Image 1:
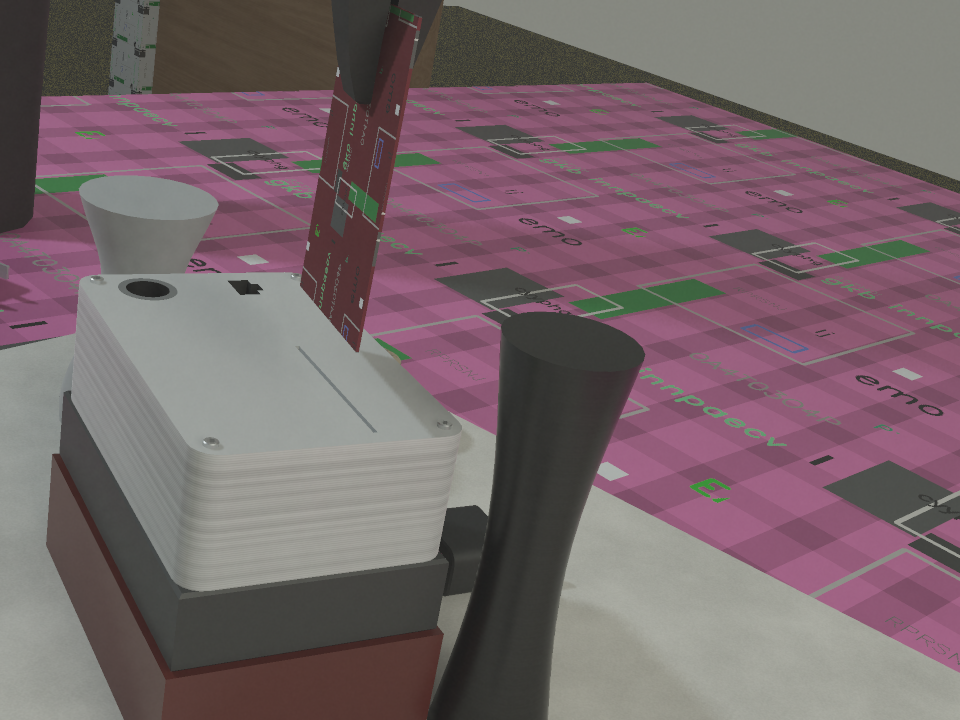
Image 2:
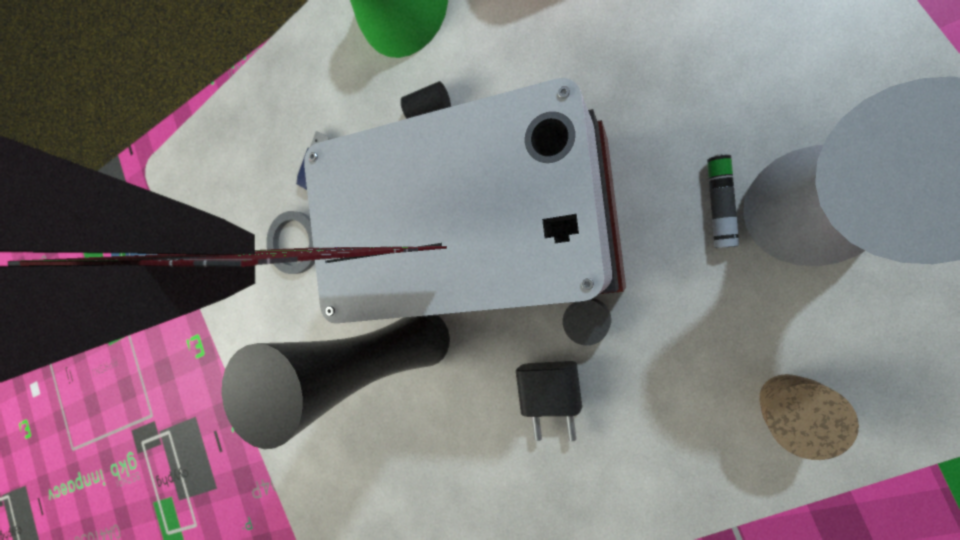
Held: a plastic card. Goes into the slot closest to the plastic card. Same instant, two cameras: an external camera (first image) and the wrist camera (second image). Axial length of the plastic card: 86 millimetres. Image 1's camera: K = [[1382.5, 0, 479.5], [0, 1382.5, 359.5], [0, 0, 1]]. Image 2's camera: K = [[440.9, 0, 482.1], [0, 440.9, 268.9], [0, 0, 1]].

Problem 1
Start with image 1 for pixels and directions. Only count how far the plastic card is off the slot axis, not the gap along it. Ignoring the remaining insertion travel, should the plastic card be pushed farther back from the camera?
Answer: No.
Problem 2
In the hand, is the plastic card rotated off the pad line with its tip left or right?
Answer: left
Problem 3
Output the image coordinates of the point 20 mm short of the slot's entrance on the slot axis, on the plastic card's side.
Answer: (344, 319)
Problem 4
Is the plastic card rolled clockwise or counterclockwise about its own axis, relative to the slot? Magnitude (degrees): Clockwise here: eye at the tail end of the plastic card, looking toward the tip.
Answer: clockwise, 7°
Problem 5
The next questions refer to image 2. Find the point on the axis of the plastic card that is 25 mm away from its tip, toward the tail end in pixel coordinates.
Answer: (332, 250)
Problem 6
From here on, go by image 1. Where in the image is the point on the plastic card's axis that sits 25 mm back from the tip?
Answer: (343, 230)
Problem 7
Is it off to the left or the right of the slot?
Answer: left
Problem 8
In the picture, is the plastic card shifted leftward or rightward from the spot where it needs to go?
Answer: It's shifted leftward.
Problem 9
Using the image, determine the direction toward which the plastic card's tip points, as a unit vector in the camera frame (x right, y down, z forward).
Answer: [-0.20, 0.93, 0.30]
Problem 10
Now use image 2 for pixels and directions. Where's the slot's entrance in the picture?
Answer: (380, 253)
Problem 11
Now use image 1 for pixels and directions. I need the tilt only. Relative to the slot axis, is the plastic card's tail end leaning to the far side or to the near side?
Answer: far side
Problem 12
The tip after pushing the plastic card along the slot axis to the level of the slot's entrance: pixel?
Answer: (319, 372)
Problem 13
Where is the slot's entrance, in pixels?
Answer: (334, 386)
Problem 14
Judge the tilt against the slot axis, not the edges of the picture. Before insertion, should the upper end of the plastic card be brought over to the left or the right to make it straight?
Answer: left
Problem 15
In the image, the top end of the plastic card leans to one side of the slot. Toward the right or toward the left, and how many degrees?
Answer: Toward the right, 2°
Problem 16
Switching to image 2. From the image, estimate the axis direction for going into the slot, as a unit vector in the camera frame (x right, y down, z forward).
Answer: [0.35, -0.02, 0.94]
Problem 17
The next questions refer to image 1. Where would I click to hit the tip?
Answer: (327, 317)
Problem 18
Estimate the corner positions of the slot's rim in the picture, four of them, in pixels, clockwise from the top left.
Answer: (296, 347), (300, 347), (376, 430), (371, 430)
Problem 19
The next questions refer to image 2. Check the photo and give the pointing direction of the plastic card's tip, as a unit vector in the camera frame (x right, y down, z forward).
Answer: [0.28, -0.08, 0.96]
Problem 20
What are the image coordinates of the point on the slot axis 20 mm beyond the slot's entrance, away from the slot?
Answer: (348, 252)
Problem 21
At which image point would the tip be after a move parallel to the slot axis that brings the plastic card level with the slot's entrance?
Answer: (400, 249)
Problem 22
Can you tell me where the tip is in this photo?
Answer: (375, 248)
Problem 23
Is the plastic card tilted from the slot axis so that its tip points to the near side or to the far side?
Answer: far side
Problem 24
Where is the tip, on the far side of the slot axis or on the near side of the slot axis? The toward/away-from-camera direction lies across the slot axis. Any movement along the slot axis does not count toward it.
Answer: near side
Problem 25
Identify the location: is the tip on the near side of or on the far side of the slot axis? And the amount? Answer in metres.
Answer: near side, 0.0090 m
